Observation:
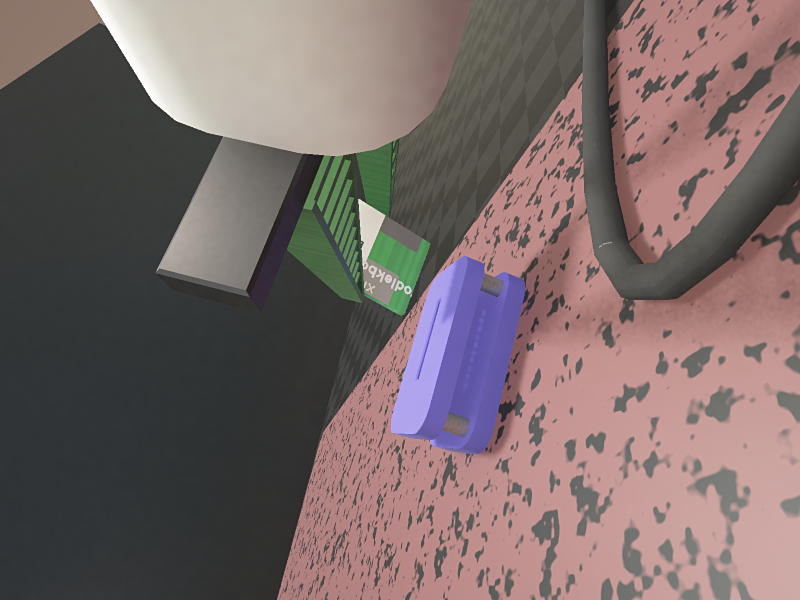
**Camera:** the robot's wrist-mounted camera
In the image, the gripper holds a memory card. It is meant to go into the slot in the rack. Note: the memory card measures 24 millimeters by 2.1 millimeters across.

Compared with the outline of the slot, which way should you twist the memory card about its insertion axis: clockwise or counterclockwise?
Twist it clockwise.
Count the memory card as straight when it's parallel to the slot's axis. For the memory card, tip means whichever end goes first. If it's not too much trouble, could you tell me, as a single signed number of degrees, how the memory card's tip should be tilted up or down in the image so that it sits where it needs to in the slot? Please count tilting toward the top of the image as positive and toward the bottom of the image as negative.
+8°
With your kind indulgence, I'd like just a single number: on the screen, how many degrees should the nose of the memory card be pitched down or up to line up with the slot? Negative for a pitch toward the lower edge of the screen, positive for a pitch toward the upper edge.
+8°
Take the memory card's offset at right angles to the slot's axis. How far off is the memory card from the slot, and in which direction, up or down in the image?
14.9 mm up
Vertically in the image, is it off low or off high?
High
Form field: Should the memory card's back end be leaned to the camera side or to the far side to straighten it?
The back end should be leaned 9° to the far side.
